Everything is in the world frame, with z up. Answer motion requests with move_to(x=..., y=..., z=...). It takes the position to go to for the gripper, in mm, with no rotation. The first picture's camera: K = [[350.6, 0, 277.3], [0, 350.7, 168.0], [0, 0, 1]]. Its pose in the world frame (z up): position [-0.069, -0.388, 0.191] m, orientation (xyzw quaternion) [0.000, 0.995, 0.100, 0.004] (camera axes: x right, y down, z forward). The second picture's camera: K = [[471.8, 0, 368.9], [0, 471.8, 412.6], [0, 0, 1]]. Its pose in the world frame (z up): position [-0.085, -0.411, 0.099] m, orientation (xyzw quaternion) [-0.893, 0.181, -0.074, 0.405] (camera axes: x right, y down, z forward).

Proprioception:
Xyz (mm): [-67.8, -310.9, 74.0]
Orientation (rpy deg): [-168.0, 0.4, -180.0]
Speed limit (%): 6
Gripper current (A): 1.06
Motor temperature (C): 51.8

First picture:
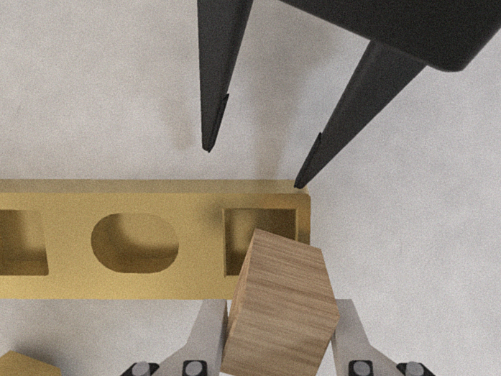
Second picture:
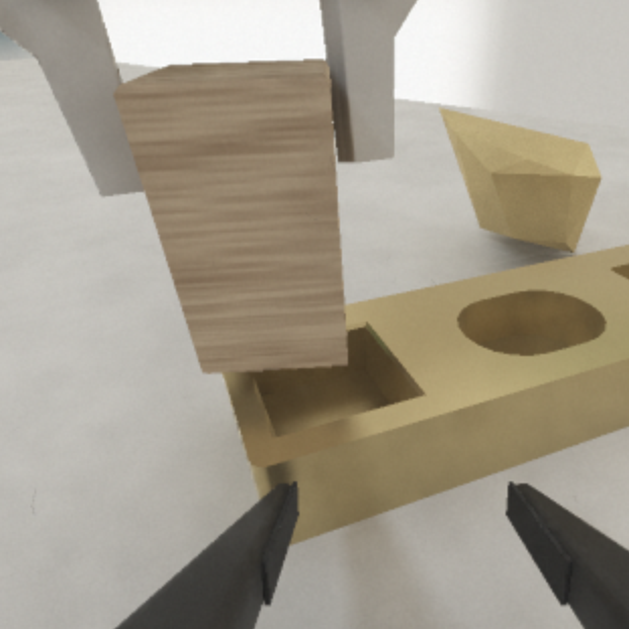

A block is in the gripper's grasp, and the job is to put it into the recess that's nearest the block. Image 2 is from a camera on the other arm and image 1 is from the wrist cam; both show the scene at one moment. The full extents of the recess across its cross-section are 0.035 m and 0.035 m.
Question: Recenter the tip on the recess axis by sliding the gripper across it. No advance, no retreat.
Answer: move_to(x=-59.4, y=-319.3, z=74.0)
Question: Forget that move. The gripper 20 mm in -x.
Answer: move_to(x=-87.8, y=-310.9, z=74.0)
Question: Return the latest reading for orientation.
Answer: [-168.0, 0.4, -180.0]
